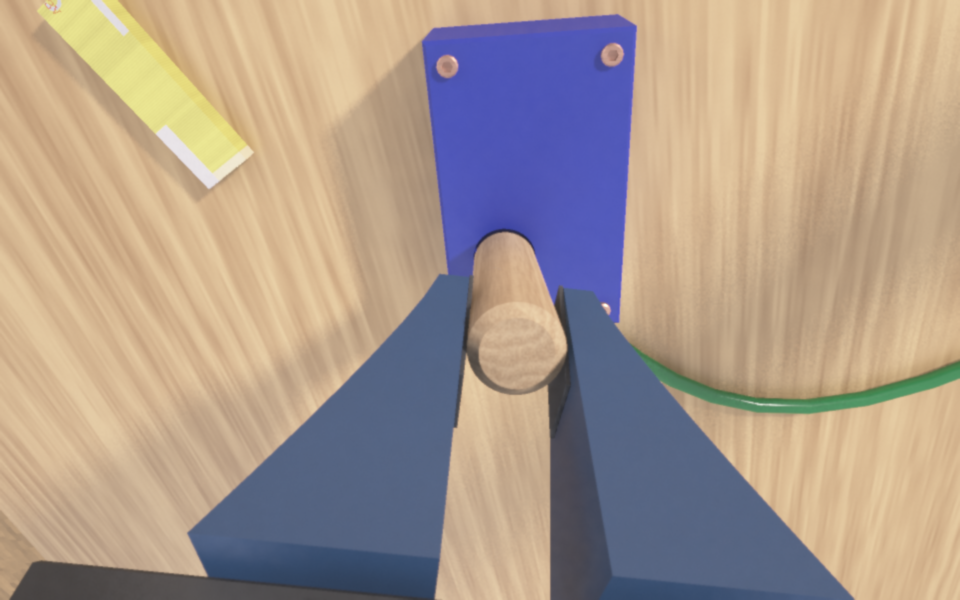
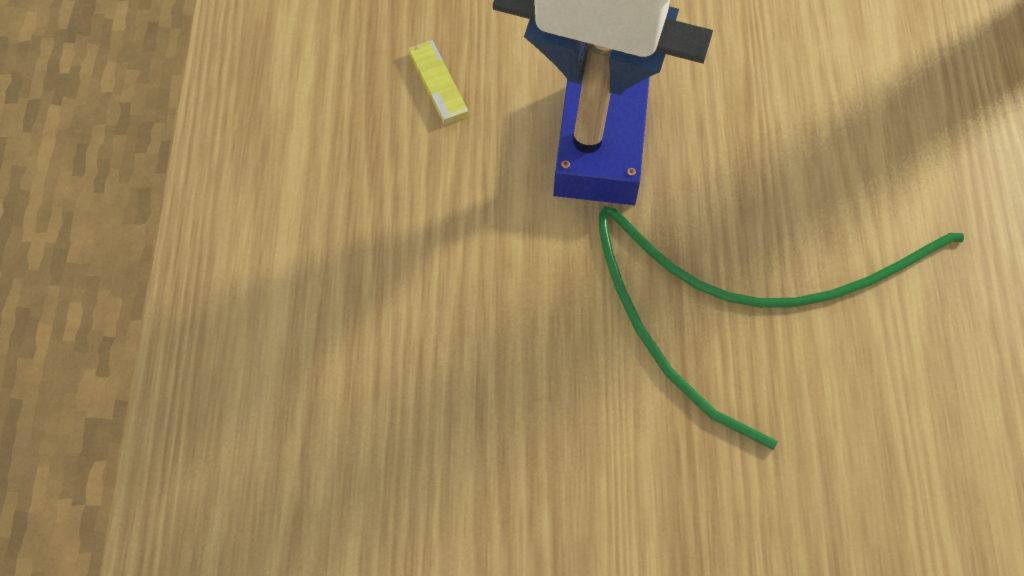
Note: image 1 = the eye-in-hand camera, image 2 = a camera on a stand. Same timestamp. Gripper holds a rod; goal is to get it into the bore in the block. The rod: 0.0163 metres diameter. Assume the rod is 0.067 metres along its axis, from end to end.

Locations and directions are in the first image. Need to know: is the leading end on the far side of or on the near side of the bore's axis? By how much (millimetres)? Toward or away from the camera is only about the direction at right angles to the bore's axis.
0.1 mm to the near side
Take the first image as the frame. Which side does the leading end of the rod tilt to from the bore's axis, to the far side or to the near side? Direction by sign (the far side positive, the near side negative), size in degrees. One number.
15
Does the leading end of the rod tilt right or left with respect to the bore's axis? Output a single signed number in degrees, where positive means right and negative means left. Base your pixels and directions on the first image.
-2
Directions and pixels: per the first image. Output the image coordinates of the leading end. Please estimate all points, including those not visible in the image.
[504, 261]
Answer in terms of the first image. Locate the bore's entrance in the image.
[504, 257]
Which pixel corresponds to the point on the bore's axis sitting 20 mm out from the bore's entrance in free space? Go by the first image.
[504, 294]
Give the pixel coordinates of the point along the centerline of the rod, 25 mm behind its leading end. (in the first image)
[507, 285]
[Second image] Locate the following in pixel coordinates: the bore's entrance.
[587, 140]
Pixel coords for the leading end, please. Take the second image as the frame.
[587, 137]
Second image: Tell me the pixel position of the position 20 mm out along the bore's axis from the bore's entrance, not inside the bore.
[589, 120]
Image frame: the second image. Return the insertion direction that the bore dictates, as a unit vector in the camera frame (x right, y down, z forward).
[-0.01, 0.44, 0.90]
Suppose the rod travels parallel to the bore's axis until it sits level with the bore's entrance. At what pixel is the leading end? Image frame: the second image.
[587, 140]
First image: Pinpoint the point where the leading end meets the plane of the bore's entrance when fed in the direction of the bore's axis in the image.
[504, 256]
